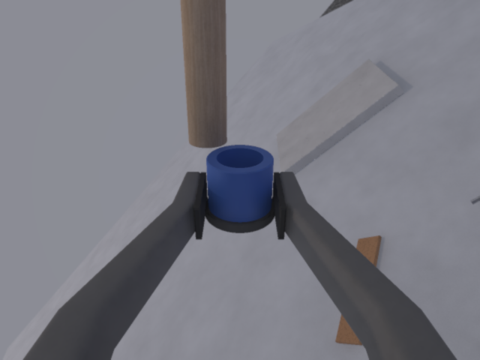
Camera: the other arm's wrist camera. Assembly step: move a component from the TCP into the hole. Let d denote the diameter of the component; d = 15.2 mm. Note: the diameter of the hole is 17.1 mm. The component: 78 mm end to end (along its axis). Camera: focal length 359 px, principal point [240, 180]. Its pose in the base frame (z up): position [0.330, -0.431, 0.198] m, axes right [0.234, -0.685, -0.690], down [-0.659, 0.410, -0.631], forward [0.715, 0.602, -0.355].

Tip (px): [208, 141]
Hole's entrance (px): [239, 157]
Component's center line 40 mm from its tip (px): [204, 33]
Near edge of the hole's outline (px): [241, 168]
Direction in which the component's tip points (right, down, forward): [-0.01, 0.89, 0.45]

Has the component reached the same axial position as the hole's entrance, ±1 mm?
Yes
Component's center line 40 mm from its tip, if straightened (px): [203, 33]
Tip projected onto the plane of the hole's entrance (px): [208, 141]

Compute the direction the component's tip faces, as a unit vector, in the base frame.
[-0.26, 0.64, -0.72]

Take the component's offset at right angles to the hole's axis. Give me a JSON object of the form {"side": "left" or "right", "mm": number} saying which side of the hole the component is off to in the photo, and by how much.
{"side": "left", "mm": 12.0}

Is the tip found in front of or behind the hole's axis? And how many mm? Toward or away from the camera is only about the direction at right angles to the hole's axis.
Behind, 15.5 mm
